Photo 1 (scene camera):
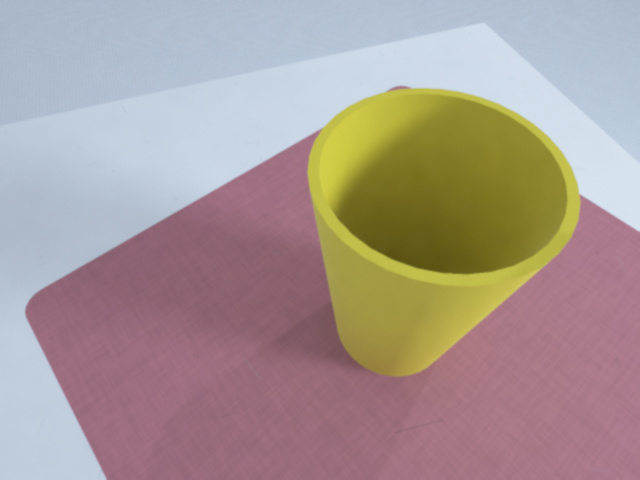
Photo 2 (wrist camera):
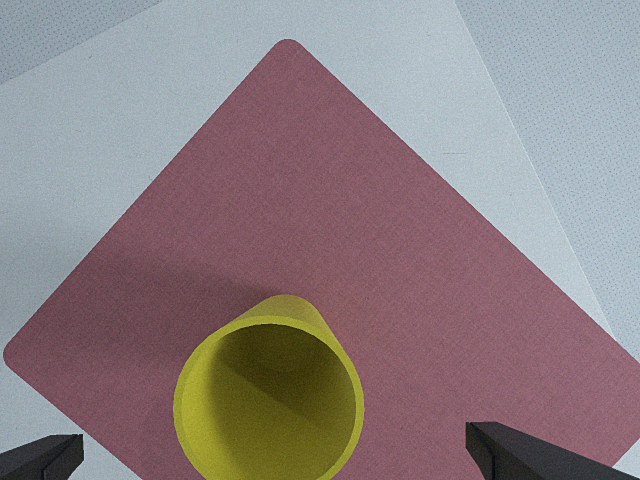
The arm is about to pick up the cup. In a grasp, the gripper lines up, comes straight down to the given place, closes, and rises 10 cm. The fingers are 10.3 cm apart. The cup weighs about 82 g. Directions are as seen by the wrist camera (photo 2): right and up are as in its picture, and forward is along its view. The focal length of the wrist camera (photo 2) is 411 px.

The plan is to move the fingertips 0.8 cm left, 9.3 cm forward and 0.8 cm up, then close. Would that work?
Yes

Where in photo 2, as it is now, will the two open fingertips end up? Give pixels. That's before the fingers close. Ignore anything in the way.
(175, 334) and (382, 329)

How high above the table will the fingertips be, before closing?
8.0 cm

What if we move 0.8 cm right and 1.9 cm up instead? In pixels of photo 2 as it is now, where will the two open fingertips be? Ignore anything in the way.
(113, 375) and (494, 365)

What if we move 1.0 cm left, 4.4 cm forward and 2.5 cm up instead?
(125, 319) and (398, 313)

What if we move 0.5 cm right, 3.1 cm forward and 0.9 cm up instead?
(150, 376) and (448, 368)

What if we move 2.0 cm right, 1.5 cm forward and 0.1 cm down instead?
(179, 425) and (513, 415)

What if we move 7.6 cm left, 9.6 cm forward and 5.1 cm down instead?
(42, 451) and (248, 445)
